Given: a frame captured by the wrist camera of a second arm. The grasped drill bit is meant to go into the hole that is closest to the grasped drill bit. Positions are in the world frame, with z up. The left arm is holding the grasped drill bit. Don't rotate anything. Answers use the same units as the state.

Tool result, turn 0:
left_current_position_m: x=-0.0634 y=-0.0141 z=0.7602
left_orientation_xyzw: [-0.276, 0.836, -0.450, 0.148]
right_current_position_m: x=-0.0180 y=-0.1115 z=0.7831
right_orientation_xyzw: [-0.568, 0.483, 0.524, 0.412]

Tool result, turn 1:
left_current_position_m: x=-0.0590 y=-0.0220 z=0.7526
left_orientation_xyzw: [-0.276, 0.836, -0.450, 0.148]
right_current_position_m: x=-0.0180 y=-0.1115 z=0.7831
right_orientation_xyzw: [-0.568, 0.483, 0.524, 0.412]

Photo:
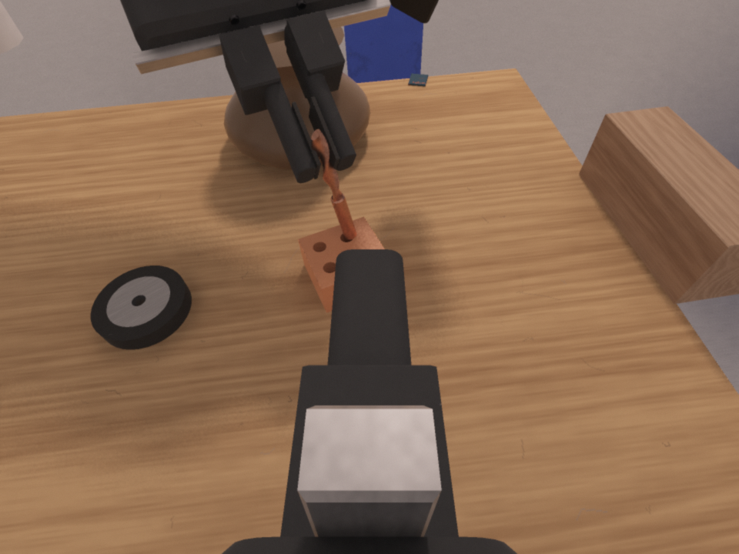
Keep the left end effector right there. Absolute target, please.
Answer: x=-0.0590 y=-0.0220 z=0.7526

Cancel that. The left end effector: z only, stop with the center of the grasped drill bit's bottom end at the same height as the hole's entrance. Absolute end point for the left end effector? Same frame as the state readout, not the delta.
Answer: x=-0.0590 y=-0.0220 z=0.7519
